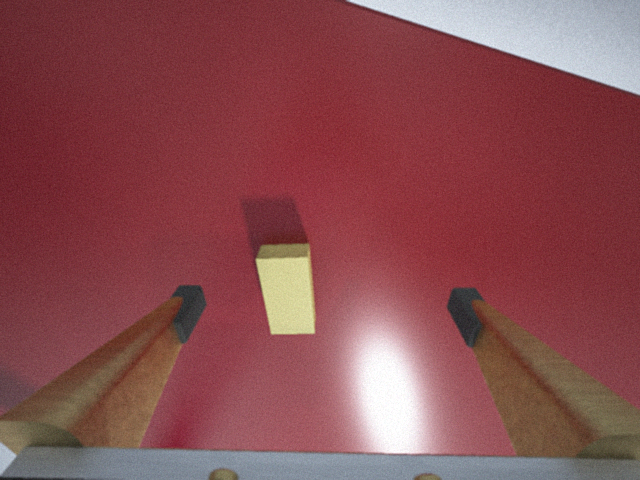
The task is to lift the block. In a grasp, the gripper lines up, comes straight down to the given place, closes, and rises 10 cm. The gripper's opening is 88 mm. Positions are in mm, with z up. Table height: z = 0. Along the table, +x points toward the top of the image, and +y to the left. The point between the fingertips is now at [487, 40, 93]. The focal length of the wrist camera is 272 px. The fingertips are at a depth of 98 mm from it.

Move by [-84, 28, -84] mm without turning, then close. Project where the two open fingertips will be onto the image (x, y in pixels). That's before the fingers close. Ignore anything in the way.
[234, 303] and [345, 305]

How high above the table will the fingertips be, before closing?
9 mm

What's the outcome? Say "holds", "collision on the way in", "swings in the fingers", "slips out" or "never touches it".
holds

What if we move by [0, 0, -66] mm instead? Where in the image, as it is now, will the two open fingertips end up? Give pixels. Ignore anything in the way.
[249, 218] and [403, 218]

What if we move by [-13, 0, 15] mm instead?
[196, 352] and [456, 356]

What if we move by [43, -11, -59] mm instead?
[256, 142] and [444, 141]

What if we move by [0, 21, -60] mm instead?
[209, 221] and [367, 222]
